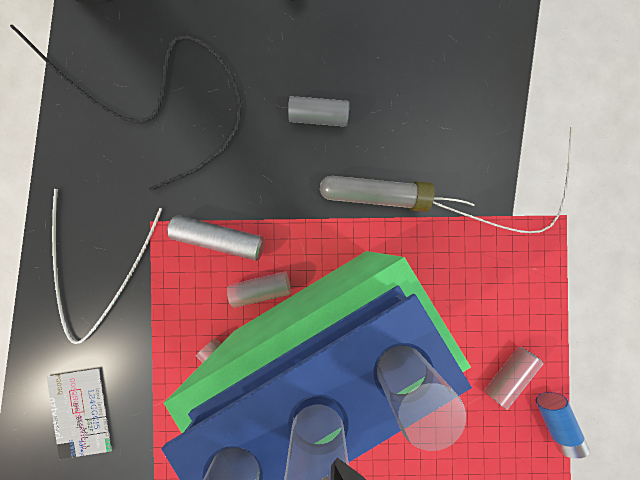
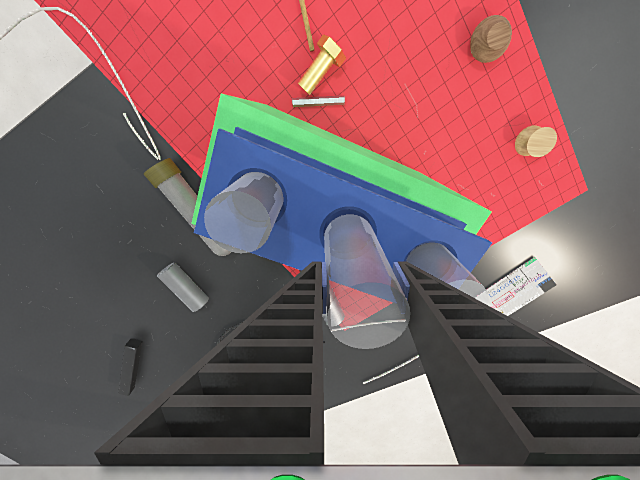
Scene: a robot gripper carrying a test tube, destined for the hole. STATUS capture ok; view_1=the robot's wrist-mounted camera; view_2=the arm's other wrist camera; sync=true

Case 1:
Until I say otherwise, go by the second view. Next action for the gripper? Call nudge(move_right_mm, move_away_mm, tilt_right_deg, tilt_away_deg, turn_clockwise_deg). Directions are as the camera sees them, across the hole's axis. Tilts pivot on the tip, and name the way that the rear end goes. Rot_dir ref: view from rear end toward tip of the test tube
nudge(0.1, -0.3, 0, 0, 0)
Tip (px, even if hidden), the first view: (317, 429)
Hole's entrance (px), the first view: (318, 424)
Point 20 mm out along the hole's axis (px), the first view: (318, 459)
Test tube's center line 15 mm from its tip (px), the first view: (317, 455)
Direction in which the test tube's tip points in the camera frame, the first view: [-0.01, 0.00, 1.00]
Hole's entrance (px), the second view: (348, 234)
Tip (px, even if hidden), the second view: (348, 237)
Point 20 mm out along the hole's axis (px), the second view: (352, 252)
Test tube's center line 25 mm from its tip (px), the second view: (354, 262)
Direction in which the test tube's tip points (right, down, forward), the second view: [0.00, -0.41, 0.91]
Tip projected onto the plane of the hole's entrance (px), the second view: (348, 234)
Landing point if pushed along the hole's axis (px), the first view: (317, 424)

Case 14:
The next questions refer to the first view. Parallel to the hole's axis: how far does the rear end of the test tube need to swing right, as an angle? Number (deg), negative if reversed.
0

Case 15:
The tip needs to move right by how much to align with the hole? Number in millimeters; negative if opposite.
0.2

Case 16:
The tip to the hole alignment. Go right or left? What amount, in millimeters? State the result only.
0.2 mm right
